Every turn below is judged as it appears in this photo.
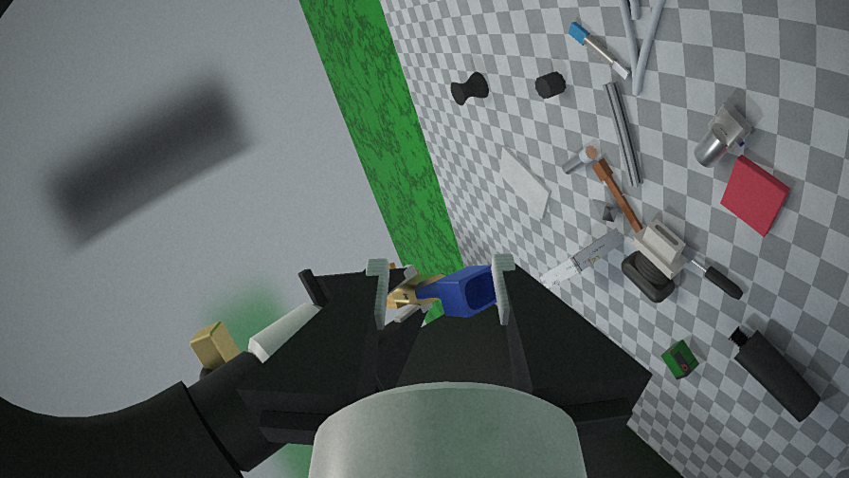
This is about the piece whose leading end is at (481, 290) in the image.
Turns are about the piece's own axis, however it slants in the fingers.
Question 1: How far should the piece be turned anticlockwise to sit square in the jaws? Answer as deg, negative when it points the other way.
11
